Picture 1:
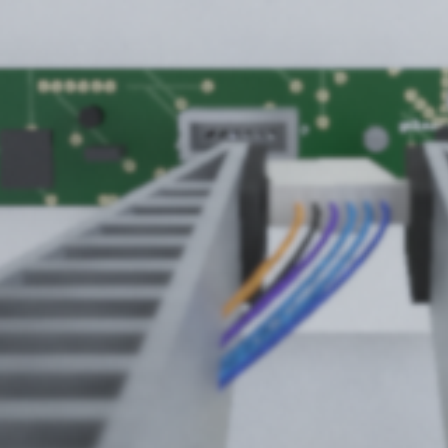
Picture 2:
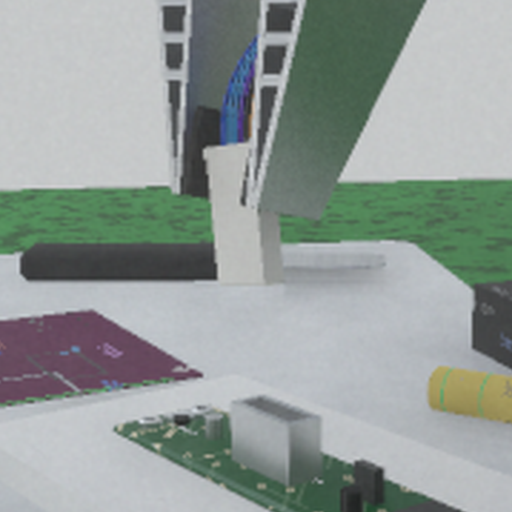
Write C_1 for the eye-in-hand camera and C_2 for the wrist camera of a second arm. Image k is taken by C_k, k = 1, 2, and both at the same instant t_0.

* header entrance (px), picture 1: (238, 137)
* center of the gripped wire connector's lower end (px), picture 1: (312, 176)
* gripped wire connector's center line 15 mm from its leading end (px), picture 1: (327, 191)
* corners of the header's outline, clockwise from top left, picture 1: (189, 122), (286, 122), (286, 152), (189, 152)
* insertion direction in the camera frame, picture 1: [0.00, -0.11, 0.99]
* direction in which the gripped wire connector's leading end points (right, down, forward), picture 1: [-0.15, -0.12, 0.98]
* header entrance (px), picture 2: (275, 409)
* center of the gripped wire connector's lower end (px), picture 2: (251, 284)
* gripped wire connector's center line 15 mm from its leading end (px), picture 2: (243, 203)
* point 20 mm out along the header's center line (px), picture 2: (273, 301)
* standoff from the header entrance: 20.5 mm
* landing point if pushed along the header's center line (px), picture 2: (252, 390)
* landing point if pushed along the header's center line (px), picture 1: (315, 160)

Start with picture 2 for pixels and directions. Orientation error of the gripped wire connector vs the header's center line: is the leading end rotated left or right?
right

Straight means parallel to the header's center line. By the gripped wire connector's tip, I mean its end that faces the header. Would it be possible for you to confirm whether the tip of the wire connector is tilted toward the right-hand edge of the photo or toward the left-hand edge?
It is tilted toward the right-hand edge.

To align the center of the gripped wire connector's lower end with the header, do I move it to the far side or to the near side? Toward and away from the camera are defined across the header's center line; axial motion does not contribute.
near side

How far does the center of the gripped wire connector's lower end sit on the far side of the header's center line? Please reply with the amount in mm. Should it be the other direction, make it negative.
12.0

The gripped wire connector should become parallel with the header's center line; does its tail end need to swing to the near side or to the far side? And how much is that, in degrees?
7.2 deg to the near side

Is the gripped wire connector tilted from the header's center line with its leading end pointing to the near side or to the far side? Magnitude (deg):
7.2 deg to the near side

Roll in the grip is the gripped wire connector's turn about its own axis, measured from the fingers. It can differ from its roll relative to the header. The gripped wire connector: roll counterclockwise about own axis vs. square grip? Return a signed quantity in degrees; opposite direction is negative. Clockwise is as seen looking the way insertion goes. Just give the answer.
0.0

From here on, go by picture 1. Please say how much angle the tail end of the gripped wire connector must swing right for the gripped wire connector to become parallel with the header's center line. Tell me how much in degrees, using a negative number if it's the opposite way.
-8.4

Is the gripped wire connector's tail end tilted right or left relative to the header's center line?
right
